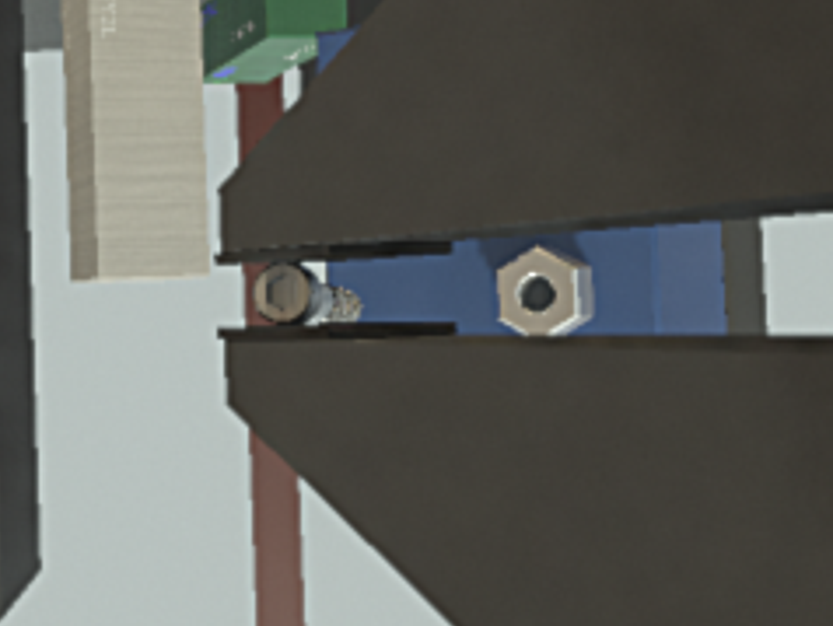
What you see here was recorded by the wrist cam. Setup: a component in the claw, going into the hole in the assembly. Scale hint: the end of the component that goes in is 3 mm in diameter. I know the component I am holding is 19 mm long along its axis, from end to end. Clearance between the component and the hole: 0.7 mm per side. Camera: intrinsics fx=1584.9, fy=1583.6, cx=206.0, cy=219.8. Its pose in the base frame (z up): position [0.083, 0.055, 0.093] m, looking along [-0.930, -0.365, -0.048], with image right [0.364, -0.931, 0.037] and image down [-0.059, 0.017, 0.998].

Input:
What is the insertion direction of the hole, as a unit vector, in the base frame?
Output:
[-0.61, -0.79, 0.00]

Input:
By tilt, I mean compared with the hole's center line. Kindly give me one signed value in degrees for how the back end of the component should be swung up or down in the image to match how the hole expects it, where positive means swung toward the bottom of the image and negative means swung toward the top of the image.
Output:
+4.0°

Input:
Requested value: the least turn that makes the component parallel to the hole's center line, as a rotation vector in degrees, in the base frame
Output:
[3, -3, 13]

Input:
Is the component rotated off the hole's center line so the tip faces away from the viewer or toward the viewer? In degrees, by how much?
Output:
12.6 deg away

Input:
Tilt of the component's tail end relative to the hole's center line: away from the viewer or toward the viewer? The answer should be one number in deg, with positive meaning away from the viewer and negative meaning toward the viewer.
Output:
-12.6

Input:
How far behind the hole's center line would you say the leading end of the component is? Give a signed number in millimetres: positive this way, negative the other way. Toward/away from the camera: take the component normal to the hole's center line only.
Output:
-3

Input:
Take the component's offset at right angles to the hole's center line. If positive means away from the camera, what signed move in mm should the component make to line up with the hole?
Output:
+3 mm
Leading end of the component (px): (344, 307)
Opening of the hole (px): (536, 294)
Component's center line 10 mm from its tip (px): (314, 300)
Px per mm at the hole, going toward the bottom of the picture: 8.7
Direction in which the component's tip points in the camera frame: [0.32, 0.11, 0.94]
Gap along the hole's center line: 56 mm
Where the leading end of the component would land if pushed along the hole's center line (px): (558, 295)
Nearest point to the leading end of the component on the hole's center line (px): (316, 306)
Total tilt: 13.2 deg
